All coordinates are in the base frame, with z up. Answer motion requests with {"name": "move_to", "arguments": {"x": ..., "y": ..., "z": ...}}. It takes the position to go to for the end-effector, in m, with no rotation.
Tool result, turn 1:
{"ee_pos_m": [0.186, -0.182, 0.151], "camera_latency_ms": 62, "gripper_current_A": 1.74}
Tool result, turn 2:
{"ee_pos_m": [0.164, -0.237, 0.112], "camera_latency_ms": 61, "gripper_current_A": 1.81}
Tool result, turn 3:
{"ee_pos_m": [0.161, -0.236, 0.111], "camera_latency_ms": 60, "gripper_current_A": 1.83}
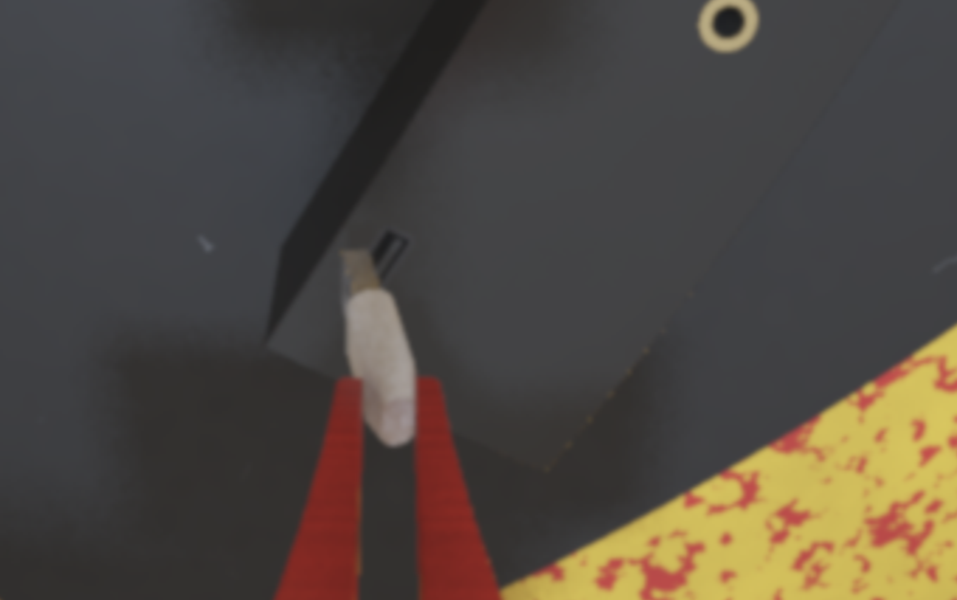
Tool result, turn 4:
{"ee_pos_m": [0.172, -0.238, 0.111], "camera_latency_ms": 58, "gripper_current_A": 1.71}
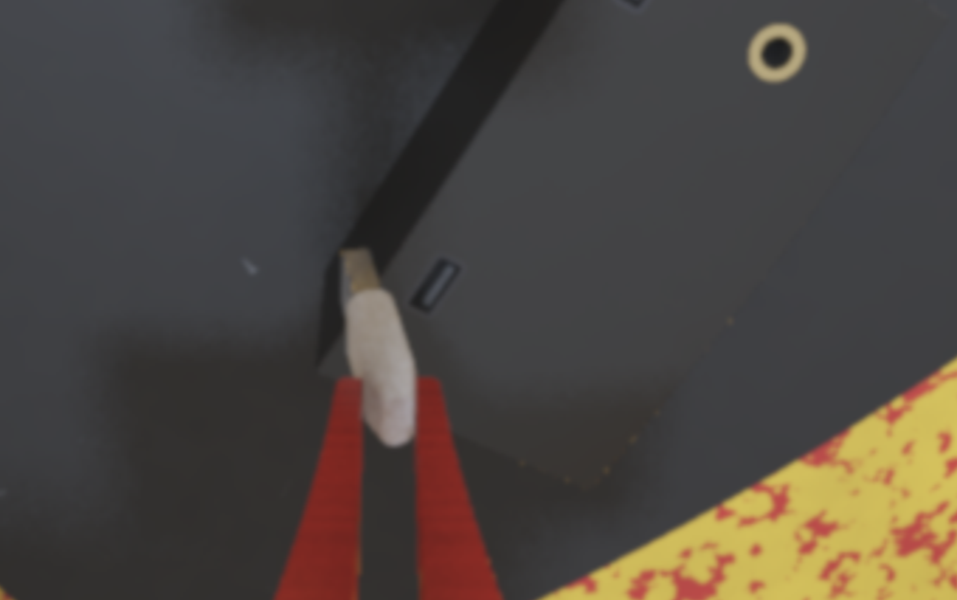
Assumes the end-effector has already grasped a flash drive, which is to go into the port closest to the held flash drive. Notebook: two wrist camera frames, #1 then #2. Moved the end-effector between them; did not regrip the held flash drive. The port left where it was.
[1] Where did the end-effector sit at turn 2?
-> [0.164, -0.237, 0.112]
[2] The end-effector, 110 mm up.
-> {"name": "move_to", "arguments": {"x": 0.172, "y": -0.238, "z": 0.221}}
